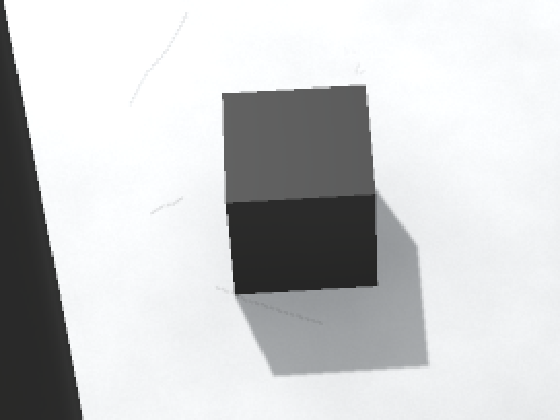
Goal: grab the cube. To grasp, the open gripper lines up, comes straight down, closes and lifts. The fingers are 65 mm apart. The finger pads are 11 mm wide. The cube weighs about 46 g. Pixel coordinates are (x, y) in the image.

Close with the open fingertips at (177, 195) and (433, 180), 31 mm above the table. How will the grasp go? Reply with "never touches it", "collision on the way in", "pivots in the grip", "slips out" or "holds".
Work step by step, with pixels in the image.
Way in: clear.
The fingers overlap it by 6 mm from their tips.
Width at the pads: 36 mm
Once gripped, the pads press on it head-on.
Weight: about 46 g
Center of mass: (300, 190), 10 mm horizontally from the middle of where it's gripped
The pads can hold that.
Answer: holds
